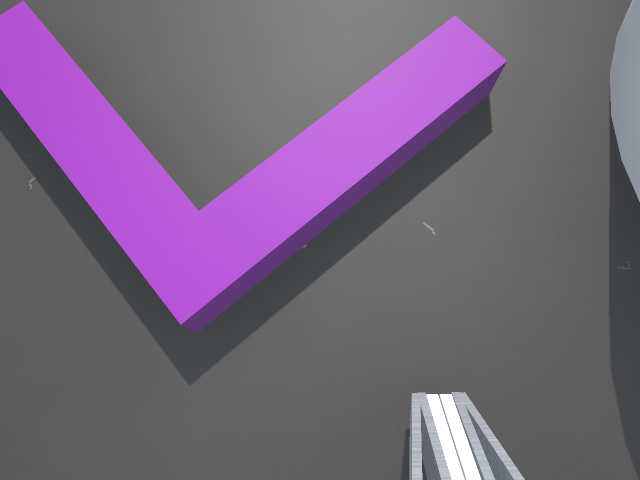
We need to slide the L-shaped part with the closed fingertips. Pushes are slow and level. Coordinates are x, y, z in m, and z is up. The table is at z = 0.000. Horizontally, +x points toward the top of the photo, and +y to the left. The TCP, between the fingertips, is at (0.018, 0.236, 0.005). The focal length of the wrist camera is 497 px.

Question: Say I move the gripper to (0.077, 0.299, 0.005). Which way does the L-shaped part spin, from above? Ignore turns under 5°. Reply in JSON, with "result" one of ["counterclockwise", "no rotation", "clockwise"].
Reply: {"result": "clockwise"}

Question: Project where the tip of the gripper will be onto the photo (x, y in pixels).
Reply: (141, 128)
